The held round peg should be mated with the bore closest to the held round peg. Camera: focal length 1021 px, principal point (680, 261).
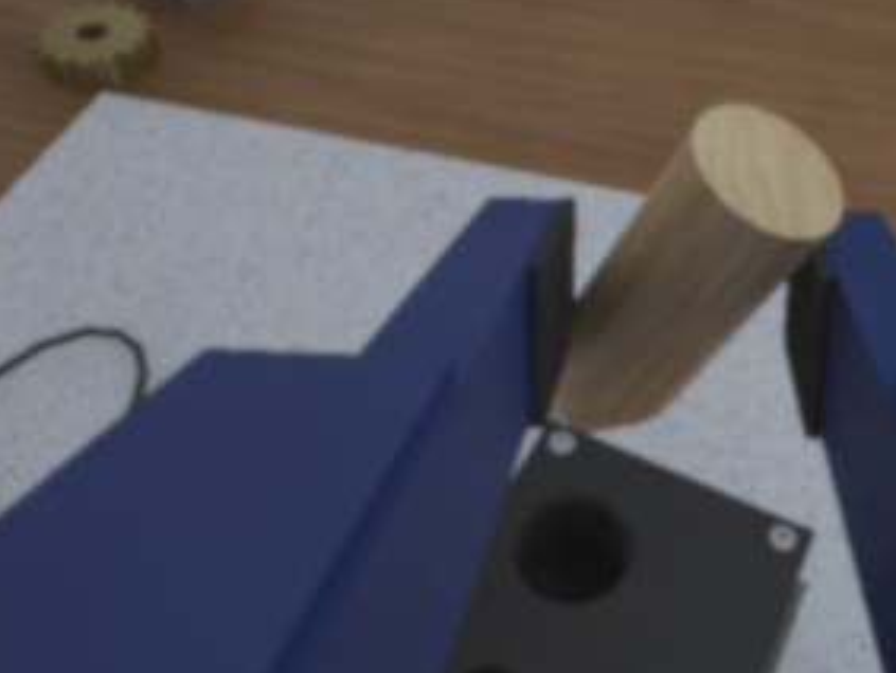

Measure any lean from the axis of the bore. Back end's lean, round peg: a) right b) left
a
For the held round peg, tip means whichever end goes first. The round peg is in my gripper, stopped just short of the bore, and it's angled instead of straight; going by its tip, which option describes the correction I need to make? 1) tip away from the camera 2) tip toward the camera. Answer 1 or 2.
2
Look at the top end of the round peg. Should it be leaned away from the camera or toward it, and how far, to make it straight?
Away from the camera, 3.7 degrees
